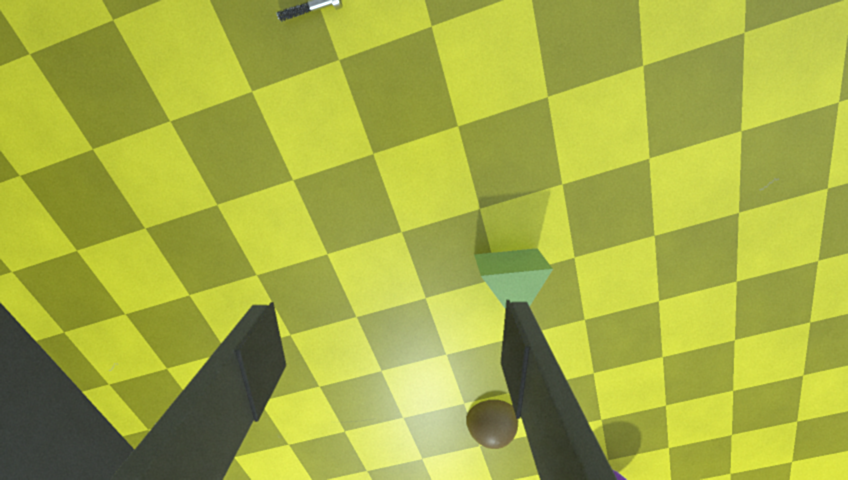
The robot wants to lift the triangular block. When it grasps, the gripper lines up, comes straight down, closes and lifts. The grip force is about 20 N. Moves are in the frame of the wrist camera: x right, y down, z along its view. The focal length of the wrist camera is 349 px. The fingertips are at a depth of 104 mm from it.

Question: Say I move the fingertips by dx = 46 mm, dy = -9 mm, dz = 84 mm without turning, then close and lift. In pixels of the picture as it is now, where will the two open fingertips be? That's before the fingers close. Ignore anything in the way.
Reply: (430, 275) and (552, 274)

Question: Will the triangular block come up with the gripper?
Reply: Yes

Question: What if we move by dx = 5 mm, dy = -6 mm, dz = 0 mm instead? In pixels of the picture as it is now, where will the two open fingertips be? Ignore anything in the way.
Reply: (298, 314) and (520, 311)

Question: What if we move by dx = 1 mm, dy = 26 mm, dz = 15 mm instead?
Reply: (301, 398) and (495, 396)
